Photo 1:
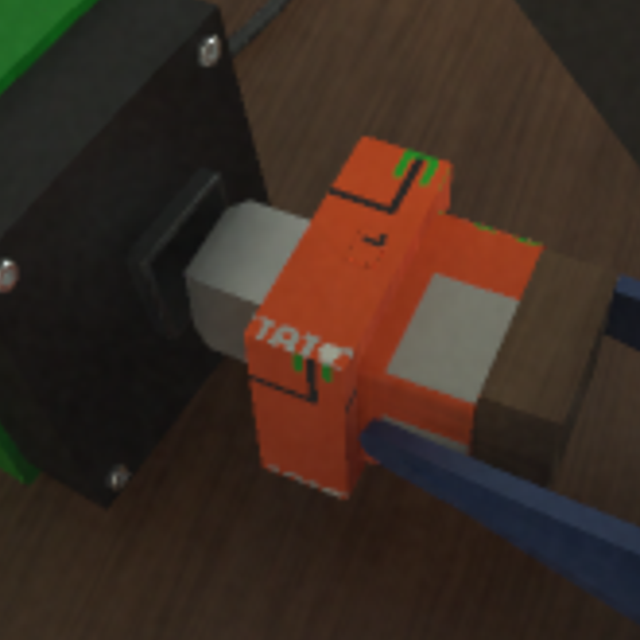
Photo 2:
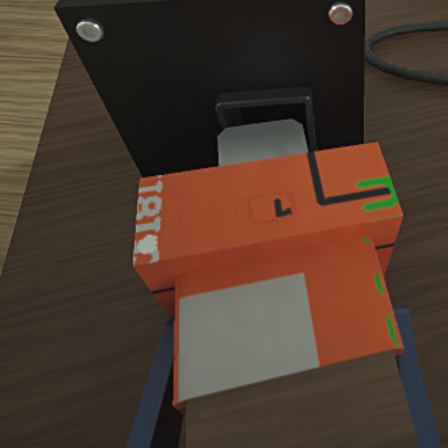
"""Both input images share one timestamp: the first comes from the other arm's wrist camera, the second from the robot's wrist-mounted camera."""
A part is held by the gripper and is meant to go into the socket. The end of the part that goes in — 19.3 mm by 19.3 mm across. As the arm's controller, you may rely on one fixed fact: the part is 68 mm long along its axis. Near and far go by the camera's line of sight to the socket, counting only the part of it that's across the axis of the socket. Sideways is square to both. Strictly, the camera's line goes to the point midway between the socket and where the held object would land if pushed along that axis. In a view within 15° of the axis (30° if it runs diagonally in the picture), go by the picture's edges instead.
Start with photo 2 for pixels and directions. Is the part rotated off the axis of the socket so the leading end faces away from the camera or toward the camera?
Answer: Toward
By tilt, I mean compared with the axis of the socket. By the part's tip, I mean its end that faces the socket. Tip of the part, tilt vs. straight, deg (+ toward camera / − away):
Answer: 5°
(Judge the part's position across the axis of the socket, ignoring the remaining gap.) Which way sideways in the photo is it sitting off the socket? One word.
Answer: left
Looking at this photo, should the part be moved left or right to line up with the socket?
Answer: It should be moved right.
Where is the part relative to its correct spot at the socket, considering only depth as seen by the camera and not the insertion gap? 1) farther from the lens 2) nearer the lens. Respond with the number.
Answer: 2
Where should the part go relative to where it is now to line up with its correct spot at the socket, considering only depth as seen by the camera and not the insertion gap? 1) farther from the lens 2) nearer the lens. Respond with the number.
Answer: 1
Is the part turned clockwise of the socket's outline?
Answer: Yes.
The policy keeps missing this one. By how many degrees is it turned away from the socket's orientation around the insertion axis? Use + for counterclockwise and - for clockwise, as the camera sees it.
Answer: -4°
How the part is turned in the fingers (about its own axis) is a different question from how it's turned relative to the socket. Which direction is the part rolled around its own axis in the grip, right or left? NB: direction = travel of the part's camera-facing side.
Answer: Right
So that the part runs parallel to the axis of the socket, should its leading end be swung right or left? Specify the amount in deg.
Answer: 9° right
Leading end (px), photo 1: (210, 267)
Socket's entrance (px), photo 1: (196, 259)
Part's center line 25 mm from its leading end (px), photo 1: (339, 315)
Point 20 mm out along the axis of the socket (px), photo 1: (288, 300)
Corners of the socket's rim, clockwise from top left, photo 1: (217, 183), (239, 254), (177, 332), (149, 264)
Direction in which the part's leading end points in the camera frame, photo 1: [-0.93, -0.28, 0.24]
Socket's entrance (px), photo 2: (269, 134)
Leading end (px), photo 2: (262, 142)
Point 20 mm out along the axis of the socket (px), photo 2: (266, 197)
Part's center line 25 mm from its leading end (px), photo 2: (274, 234)
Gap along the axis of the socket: 4.6 mm
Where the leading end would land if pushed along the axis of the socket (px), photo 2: (263, 129)
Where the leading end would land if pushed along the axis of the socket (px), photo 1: (189, 258)
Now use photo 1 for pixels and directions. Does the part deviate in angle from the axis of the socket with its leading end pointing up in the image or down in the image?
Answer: Down
